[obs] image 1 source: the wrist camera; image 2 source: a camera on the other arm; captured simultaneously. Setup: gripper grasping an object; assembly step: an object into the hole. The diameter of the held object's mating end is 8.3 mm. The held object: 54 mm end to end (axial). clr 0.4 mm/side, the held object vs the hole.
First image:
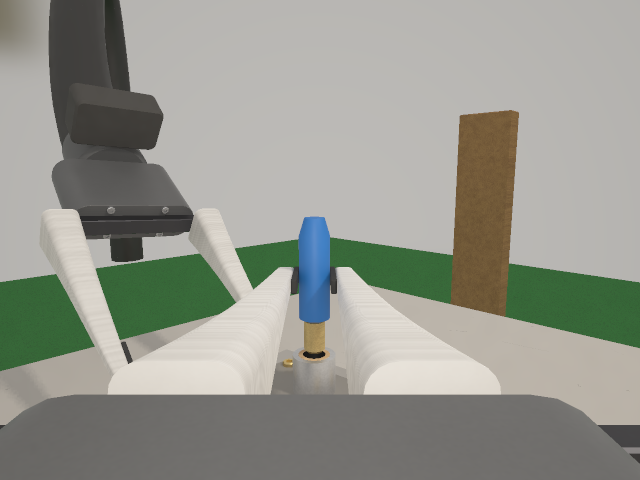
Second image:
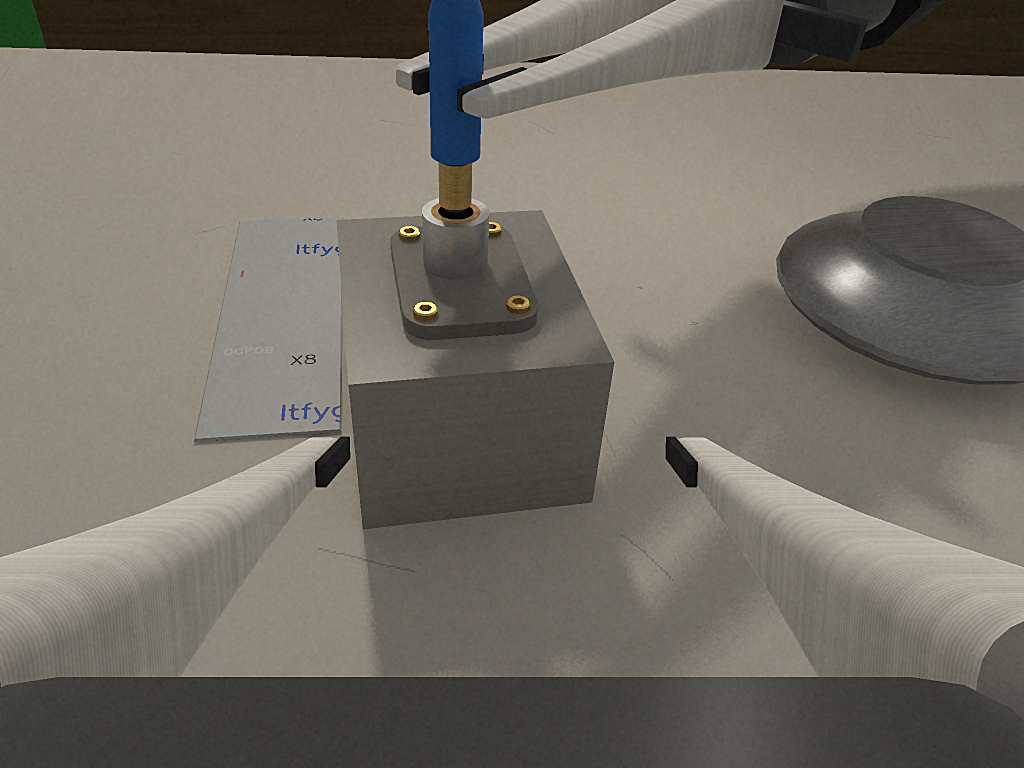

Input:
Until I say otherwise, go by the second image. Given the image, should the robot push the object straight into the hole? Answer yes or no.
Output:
Yes. It's lined up and straight, so slide it straight in.
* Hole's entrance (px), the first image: (314, 354)
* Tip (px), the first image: (314, 351)
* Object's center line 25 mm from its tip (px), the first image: (314, 290)
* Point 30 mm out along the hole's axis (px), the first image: (314, 281)
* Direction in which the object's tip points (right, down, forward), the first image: [0.00, 0.99, 0.15]
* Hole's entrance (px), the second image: (455, 211)
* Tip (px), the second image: (455, 207)
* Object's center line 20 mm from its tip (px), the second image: (455, 130)
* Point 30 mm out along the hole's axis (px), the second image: (456, 94)
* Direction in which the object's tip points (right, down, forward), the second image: [-0.05, 0.78, 0.63]
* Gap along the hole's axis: 0.0012 m
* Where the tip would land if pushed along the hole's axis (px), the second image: (455, 211)
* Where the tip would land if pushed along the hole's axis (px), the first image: (314, 354)
